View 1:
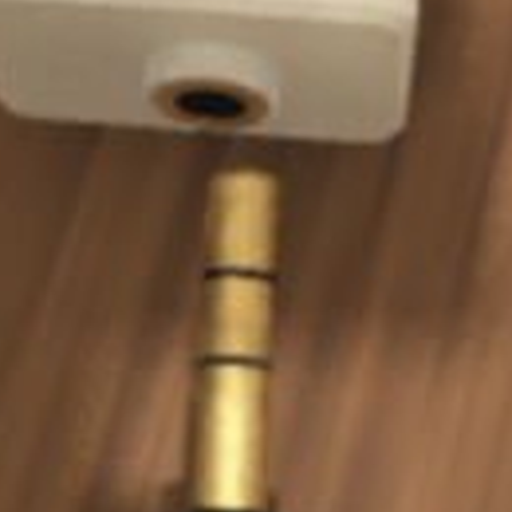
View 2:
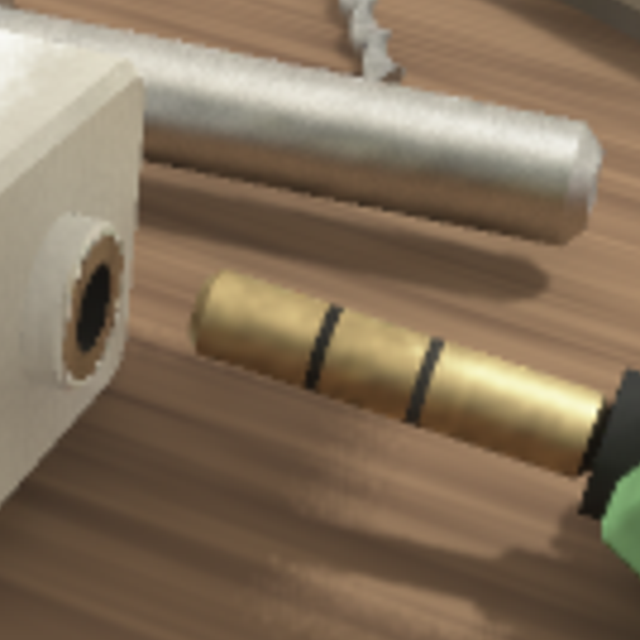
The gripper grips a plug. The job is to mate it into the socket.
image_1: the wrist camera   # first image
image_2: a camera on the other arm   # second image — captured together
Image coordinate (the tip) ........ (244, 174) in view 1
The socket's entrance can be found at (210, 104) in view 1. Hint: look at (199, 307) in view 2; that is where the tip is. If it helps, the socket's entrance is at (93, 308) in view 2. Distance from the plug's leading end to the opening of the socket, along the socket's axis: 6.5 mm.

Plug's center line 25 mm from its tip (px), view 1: (229, 461)
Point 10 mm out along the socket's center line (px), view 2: (228, 340)
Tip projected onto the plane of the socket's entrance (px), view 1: (251, 106)
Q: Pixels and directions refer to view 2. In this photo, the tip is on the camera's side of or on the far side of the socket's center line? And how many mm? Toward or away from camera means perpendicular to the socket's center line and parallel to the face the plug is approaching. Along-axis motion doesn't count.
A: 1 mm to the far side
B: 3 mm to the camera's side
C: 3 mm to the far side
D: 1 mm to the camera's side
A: C
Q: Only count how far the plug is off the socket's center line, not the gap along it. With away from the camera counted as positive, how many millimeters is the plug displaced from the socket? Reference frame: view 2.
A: 3 mm
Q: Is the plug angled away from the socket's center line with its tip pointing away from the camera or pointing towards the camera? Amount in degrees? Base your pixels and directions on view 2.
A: Towards, 5°
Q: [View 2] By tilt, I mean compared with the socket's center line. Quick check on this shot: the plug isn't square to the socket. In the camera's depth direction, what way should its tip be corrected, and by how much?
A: Away from the camera, 5°
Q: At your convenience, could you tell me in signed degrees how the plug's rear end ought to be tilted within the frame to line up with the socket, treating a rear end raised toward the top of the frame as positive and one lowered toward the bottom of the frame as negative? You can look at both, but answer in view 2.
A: +5°
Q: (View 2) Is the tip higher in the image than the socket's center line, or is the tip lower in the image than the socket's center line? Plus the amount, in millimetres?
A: Higher, 2 mm
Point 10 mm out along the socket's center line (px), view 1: (198, 208)
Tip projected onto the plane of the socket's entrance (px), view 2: (112, 286)
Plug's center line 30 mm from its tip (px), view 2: (601, 440)
